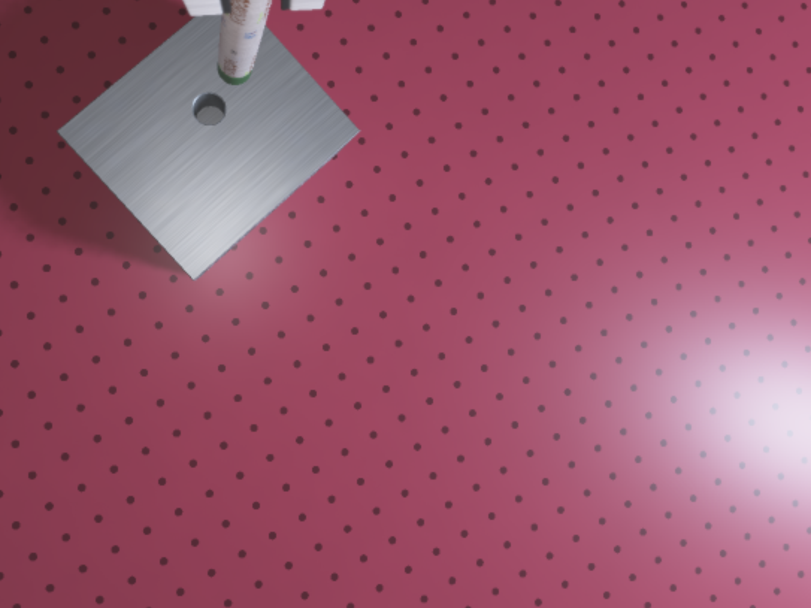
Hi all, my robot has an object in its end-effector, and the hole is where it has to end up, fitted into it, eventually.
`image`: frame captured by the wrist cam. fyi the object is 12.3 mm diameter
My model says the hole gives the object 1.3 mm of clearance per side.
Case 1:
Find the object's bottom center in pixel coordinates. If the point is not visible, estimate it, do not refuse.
[234, 68]
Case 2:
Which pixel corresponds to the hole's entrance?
[209, 108]
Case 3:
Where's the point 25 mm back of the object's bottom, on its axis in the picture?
[238, 48]
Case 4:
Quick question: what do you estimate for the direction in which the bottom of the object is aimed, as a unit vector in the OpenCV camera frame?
[-0.17, 0.04, 0.99]
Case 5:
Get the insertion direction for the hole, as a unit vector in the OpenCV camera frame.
[-0.13, 0.07, 0.99]
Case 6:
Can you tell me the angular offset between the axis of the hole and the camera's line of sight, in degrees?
13
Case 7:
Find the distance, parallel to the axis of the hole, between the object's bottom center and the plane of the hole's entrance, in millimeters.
Can't tell exactly when looking along the axis: probably 69 to 103 mm. A look from the side would settle it.
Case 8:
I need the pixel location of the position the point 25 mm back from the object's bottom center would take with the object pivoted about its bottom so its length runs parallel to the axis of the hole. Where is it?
[235, 46]
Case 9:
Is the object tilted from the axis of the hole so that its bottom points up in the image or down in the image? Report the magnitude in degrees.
1 degree up
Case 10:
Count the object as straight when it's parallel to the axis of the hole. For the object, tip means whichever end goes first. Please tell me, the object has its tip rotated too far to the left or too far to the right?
Too far to the left.
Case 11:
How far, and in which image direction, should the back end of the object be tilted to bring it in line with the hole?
2° to the left
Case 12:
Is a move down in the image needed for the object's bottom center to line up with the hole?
No
